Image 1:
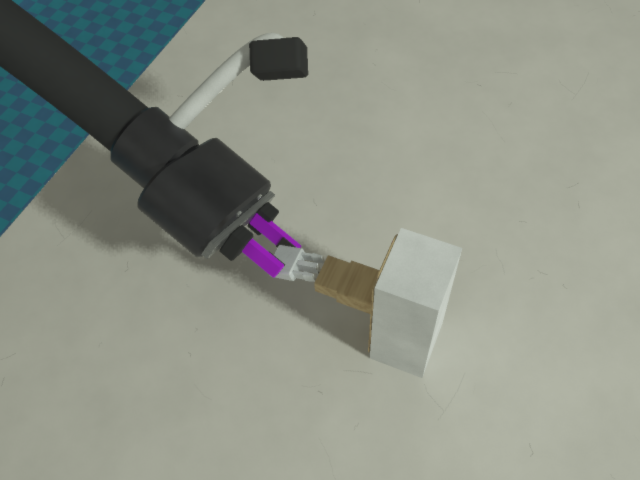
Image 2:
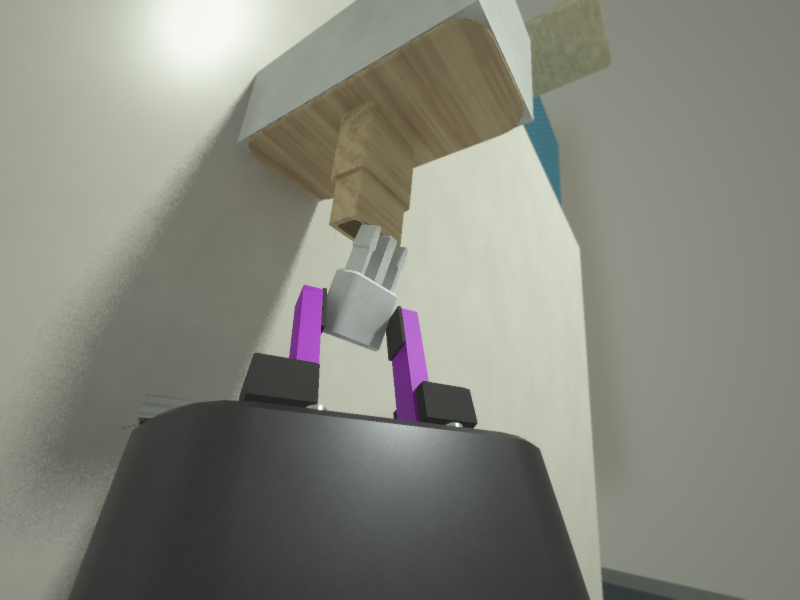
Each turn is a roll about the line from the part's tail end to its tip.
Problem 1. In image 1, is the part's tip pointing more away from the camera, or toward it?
Toward
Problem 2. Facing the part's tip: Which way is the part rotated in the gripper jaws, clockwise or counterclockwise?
Counterclockwise
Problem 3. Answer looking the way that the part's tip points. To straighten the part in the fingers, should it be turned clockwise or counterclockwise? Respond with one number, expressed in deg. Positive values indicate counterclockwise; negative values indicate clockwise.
30
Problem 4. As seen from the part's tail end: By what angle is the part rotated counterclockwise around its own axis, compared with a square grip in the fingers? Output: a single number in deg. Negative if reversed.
-30
